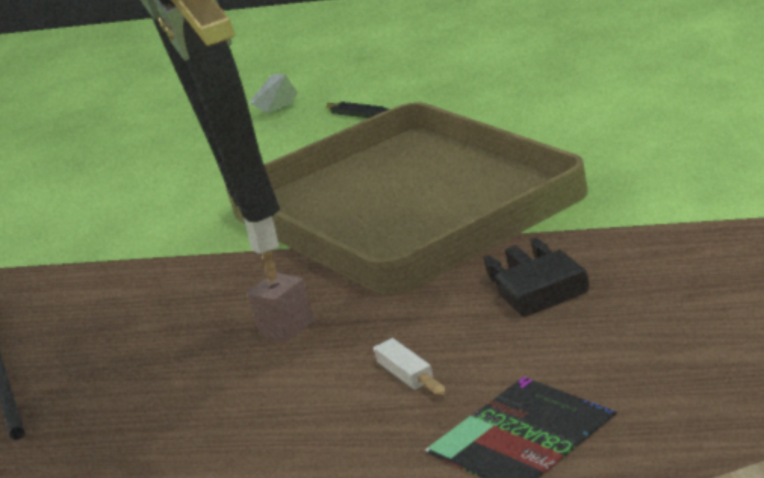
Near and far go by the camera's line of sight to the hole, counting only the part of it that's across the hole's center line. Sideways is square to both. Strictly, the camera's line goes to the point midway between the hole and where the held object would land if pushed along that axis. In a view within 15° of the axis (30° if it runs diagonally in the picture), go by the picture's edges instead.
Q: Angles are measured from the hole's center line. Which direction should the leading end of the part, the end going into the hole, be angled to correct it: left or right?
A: right
